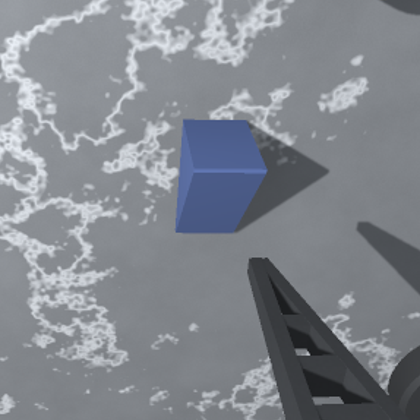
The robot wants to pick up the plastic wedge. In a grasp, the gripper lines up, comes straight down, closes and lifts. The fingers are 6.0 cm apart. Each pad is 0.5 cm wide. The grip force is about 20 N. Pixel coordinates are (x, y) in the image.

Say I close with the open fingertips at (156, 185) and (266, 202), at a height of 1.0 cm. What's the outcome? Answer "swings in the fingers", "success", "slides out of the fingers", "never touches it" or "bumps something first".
success
